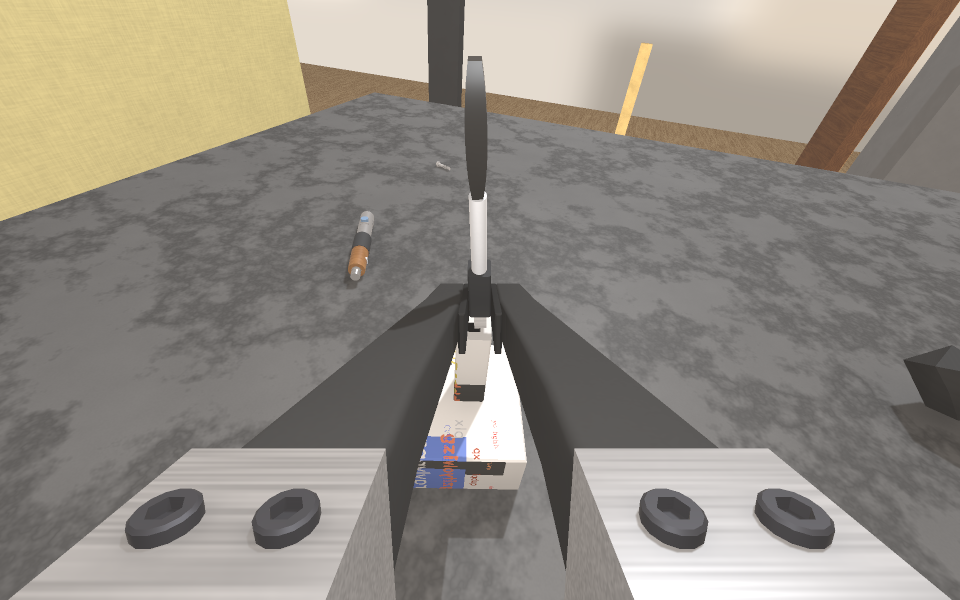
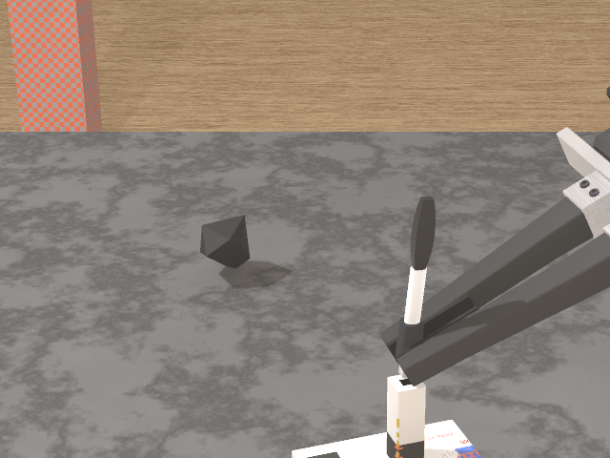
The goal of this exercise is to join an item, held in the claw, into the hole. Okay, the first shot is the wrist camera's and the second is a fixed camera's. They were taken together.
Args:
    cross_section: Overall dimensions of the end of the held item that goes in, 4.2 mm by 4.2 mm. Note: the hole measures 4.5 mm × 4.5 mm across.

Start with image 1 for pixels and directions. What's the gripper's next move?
Tilt the item's back end 5° to the right and 4° away from the viewer, pivoting on its tip. Move the item 2.2 mm to the left. Then slide it straight in.
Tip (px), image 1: [480, 323]
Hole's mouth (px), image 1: [474, 327]
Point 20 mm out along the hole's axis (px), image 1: [477, 282]
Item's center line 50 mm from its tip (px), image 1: [477, 190]
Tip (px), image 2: [405, 374]
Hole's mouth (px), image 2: [406, 381]
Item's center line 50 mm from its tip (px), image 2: [419, 264]
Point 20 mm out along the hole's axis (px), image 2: [407, 337]
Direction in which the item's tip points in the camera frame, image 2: [-0.07, 0.88, 0.47]
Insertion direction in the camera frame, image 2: [0.02, 0.91, 0.41]
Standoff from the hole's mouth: 2.1 mm
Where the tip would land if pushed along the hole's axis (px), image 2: [405, 379]
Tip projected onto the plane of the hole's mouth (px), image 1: [480, 328]
